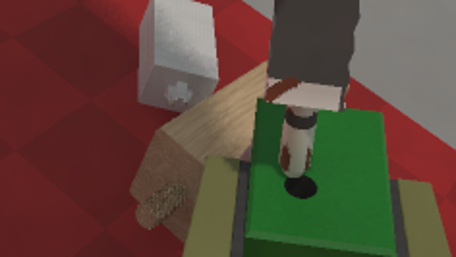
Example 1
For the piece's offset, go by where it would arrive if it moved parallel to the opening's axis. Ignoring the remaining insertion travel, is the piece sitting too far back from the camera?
Yes.
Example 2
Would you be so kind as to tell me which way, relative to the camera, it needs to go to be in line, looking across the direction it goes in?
Toward the camera
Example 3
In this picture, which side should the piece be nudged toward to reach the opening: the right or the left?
It should be nudged toward the right.
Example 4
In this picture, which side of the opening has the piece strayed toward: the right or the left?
It has strayed toward the left.
